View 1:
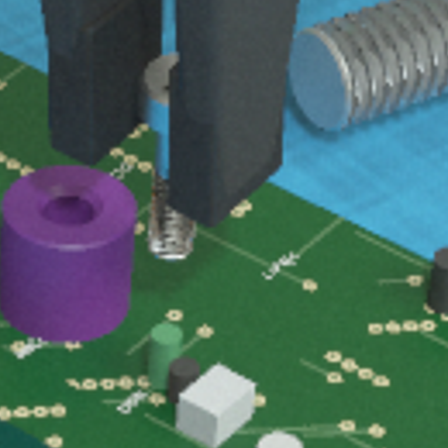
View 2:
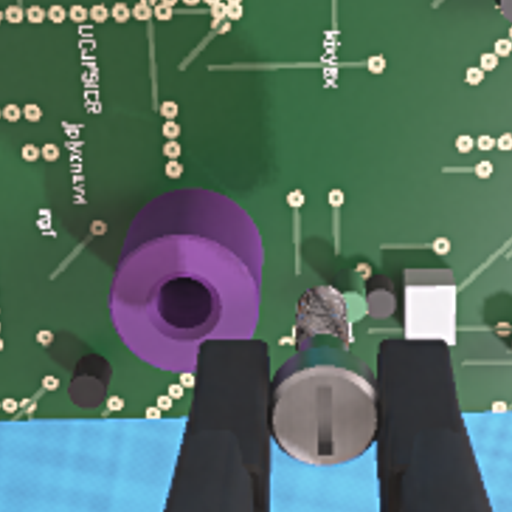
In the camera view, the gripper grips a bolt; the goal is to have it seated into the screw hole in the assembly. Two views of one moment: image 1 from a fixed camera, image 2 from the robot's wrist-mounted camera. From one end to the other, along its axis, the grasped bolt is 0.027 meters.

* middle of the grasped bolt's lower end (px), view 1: [169, 246]
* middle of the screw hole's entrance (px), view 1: [69, 204]
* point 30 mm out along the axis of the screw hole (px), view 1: [81, 16]
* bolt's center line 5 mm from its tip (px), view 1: [172, 216]
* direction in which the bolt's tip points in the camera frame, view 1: [0.03, 0.70, 0.71]
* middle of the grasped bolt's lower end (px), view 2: [321, 308]
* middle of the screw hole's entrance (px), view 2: [183, 306]
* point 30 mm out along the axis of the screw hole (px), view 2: [159, 434]
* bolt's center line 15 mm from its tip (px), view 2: [323, 366]
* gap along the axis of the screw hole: 1 mm
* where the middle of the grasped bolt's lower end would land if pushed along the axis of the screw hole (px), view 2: [321, 303]
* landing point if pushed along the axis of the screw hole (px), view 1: [169, 254]

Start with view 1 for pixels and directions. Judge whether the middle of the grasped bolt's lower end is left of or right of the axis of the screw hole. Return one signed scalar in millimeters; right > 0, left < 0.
13

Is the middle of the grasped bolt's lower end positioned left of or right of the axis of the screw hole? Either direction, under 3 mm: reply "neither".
right

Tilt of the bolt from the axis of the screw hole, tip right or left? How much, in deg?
0.0°

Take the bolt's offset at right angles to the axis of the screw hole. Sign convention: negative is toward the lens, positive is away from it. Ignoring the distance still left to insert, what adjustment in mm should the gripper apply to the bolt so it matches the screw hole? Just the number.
9

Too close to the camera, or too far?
Too close.

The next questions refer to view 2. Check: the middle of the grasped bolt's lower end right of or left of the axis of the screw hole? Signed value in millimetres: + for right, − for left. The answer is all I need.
16

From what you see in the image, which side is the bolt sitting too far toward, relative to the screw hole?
The right

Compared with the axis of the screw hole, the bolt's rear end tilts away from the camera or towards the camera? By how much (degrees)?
0.0°

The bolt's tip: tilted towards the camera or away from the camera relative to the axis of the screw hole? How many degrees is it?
0.0°
